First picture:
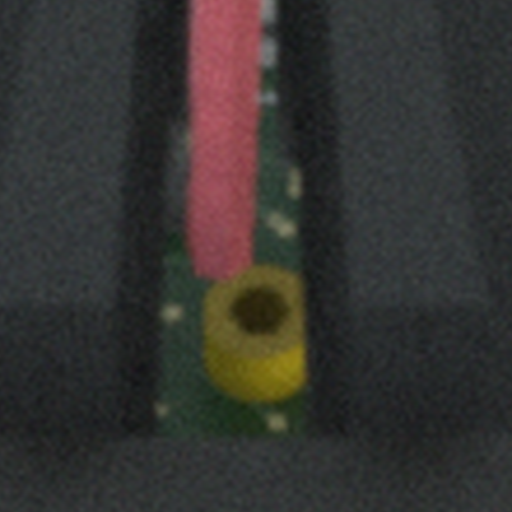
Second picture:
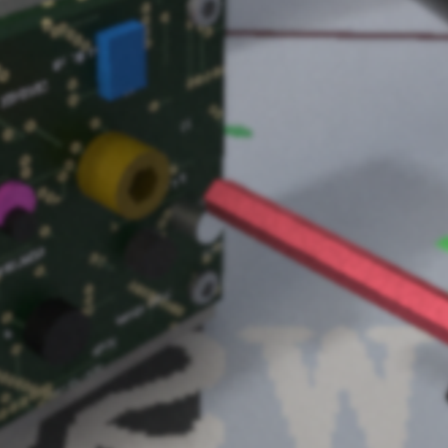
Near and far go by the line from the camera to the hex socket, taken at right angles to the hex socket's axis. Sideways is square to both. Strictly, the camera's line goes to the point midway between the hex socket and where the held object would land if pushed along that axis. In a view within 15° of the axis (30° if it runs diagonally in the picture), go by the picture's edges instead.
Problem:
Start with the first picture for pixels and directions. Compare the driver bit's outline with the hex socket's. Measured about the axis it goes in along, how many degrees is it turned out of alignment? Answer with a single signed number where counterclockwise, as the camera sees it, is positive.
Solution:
-18 degrees
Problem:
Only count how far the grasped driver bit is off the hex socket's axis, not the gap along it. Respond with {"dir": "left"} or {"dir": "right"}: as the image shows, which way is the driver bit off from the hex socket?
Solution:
{"dir": "left"}
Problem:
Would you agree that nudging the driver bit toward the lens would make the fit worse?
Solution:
Yes
